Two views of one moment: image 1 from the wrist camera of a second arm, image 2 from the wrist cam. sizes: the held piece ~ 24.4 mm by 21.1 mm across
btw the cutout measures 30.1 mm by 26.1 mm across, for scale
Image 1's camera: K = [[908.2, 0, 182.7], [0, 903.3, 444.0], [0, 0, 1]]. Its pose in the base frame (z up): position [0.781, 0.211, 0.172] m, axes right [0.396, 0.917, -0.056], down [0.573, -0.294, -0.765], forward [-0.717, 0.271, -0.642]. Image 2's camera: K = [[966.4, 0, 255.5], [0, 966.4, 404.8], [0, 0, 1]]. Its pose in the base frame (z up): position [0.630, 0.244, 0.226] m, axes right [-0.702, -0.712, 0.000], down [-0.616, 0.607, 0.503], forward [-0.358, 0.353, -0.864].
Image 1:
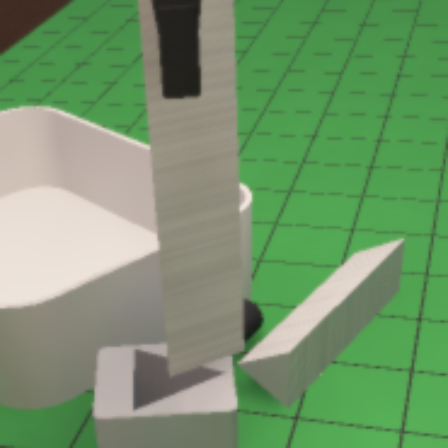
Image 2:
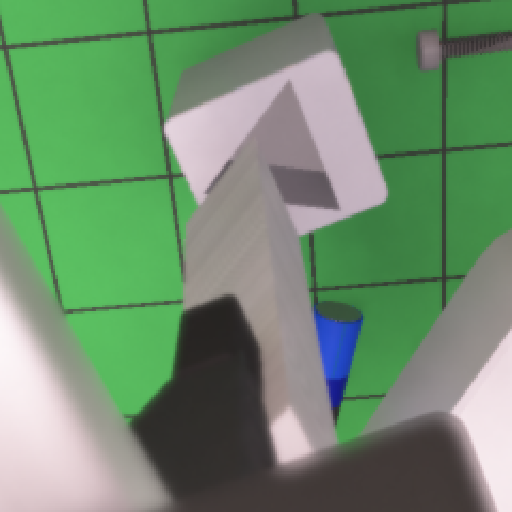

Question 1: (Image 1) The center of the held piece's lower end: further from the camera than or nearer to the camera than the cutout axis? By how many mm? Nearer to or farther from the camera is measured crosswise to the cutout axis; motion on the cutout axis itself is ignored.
further, 3.1 mm
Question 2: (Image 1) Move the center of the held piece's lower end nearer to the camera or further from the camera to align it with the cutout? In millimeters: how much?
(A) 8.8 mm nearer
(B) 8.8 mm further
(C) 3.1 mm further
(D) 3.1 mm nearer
D
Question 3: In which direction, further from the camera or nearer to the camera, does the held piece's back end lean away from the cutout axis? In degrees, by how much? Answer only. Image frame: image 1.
further, 6°
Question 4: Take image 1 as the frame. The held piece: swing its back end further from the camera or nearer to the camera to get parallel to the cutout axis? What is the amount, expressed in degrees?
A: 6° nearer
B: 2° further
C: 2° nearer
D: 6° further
A
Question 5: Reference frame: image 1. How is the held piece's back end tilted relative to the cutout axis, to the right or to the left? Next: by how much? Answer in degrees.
0°
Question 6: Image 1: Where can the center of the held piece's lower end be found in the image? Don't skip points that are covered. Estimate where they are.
(193, 354)
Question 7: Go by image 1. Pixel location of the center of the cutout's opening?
(164, 376)
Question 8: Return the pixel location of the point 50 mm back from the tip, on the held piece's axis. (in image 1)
(182, 177)
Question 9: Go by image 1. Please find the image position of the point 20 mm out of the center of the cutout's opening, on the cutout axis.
(159, 315)
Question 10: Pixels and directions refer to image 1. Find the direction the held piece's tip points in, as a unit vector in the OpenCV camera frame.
[0.06, 0.83, 0.55]
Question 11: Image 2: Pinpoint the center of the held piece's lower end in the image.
(246, 198)
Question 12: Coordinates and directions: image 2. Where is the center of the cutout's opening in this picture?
(277, 162)
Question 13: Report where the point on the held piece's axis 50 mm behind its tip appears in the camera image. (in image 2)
(258, 321)
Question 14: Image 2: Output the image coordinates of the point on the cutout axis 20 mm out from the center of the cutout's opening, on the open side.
(280, 192)
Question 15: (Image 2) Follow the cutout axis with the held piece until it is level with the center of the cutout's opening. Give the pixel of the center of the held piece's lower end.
(246, 191)
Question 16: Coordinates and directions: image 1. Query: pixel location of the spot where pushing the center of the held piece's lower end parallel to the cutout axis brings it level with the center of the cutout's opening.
(194, 368)
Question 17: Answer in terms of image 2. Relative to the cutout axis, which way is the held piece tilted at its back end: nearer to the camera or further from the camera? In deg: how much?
further, 6°
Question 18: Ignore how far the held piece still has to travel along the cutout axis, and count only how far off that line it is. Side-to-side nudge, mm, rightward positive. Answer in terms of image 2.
6.8 mm
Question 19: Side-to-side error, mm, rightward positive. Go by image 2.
-6.8 mm
